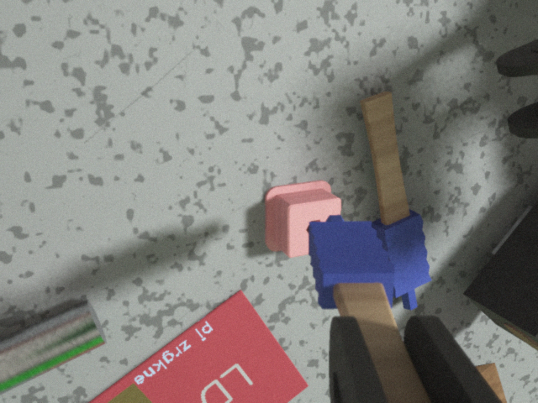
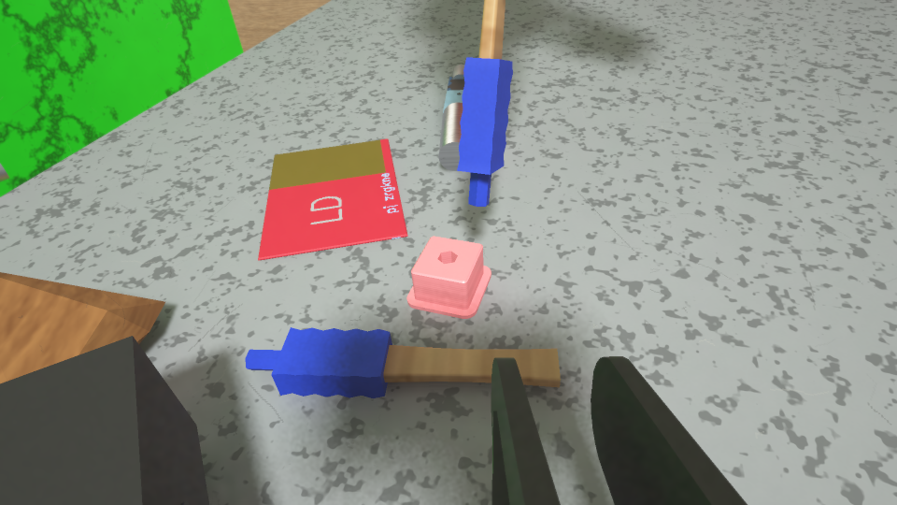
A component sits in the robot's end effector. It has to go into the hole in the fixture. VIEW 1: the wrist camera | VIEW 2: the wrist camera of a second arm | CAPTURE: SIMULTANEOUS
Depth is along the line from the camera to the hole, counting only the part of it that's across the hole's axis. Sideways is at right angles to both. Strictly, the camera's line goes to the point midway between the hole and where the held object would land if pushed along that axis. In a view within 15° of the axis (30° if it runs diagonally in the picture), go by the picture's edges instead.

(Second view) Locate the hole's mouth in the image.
[447, 257]
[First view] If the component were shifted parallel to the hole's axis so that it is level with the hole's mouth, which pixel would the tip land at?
[304, 202]
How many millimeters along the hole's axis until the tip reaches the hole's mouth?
15.3 mm
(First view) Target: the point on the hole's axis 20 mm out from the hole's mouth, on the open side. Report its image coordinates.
[355, 259]
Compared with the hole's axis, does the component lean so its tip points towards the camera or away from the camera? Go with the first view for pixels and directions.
away
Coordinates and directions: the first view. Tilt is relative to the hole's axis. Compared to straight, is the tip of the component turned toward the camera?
No
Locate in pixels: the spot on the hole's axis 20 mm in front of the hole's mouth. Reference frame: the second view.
[442, 190]
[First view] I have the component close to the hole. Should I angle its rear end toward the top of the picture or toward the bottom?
Top
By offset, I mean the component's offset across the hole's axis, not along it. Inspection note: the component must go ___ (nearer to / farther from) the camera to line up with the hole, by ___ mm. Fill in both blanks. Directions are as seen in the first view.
Farther from, 7.2 mm
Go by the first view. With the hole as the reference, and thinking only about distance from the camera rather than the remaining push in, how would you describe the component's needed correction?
Further from the camera
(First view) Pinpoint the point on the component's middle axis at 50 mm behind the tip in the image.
[379, 354]
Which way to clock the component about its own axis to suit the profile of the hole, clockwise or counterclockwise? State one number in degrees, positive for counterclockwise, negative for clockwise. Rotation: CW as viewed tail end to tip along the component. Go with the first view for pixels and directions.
0
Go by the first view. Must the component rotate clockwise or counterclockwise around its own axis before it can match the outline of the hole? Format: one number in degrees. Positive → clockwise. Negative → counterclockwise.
0
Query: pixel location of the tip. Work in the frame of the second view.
[478, 204]
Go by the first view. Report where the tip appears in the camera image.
[334, 223]
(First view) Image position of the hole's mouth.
[315, 228]
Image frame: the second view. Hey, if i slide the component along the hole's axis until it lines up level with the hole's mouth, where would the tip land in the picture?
[480, 254]
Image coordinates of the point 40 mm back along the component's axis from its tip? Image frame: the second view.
[493, 17]
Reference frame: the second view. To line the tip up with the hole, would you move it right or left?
left
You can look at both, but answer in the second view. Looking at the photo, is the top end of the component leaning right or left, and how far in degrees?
Right, 7°
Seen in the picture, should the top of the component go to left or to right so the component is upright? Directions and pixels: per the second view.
left
